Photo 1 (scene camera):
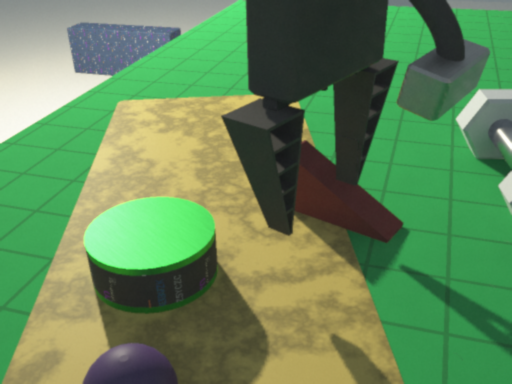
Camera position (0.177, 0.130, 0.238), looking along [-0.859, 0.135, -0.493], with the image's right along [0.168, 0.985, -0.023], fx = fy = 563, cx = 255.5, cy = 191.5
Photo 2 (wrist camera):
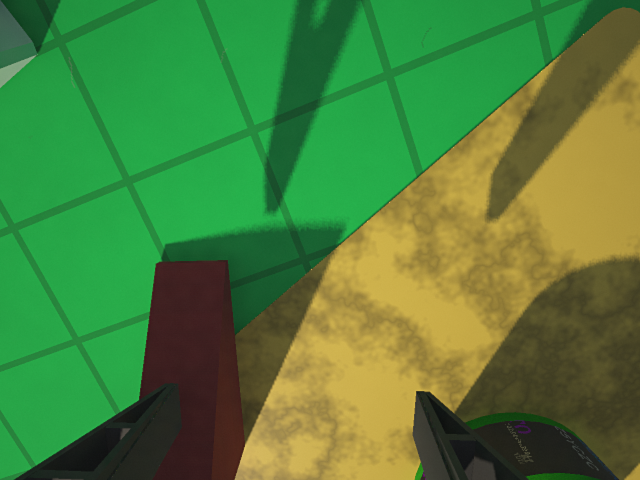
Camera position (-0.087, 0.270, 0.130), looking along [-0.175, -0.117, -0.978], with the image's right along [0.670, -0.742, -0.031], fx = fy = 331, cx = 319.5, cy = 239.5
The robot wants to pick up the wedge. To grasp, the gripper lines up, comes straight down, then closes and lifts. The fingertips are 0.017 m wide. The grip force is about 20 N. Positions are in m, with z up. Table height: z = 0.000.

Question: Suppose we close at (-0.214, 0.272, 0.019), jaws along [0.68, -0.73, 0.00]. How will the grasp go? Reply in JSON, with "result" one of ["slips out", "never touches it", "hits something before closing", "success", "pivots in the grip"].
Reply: {"result": "hits something before closing"}
